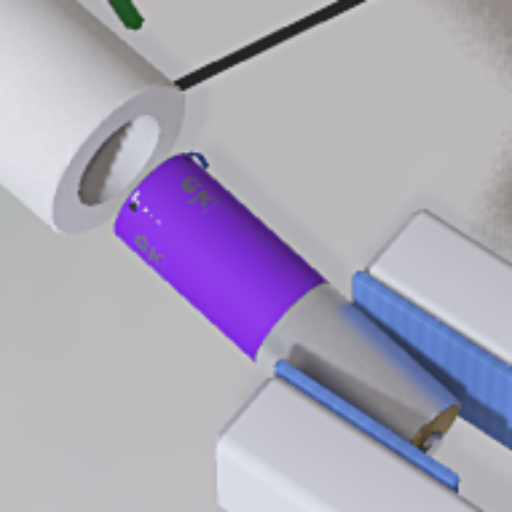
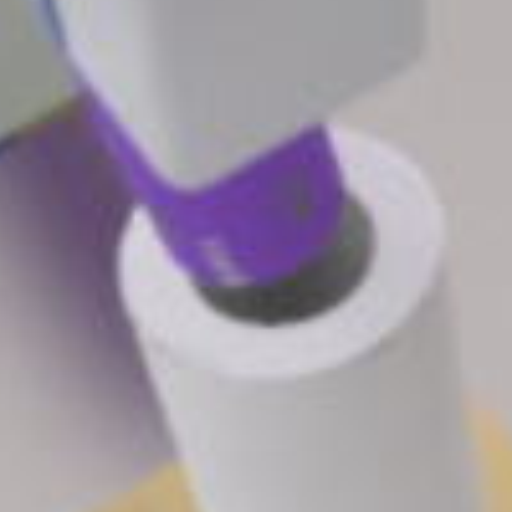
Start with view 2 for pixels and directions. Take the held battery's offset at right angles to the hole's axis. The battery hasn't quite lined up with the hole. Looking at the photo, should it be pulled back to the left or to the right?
It should be pulled back to the right.

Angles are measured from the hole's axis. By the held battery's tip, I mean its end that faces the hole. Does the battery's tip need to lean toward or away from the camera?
It needs to lean toward the camera.

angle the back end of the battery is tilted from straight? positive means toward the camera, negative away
+4°

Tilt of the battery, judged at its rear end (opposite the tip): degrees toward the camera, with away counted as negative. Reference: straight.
4°

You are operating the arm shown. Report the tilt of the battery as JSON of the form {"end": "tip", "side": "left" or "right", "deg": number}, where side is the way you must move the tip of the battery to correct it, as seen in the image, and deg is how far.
{"end": "tip", "side": "left", "deg": 6}

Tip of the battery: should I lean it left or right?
Left.
